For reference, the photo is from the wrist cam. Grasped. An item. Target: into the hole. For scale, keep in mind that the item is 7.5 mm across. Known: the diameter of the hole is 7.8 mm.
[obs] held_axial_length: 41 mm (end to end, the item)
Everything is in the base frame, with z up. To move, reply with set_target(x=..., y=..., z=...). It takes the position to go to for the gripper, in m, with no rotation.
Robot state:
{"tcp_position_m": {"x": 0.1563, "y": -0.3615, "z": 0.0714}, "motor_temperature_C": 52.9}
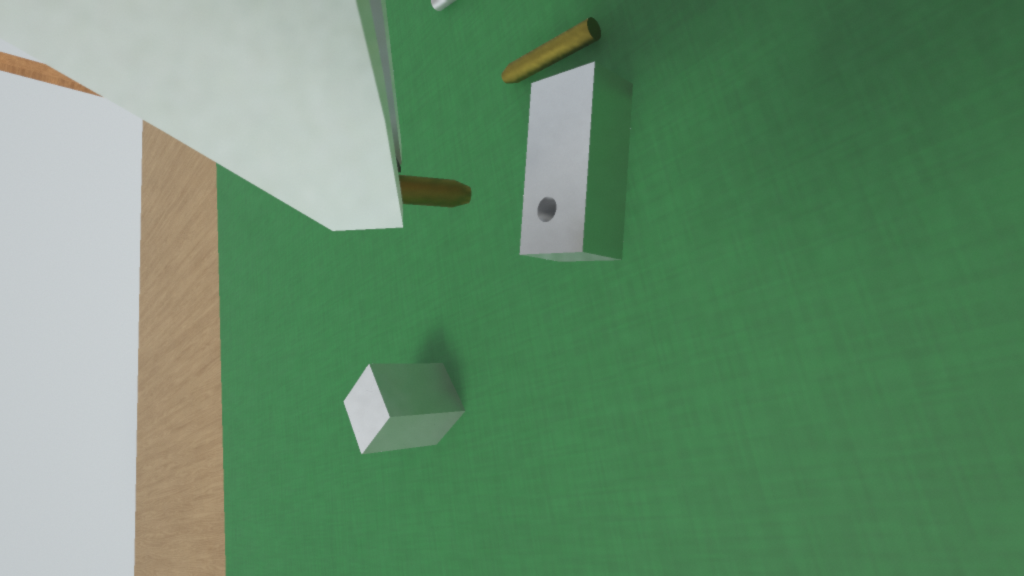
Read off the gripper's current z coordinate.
0.0714 m
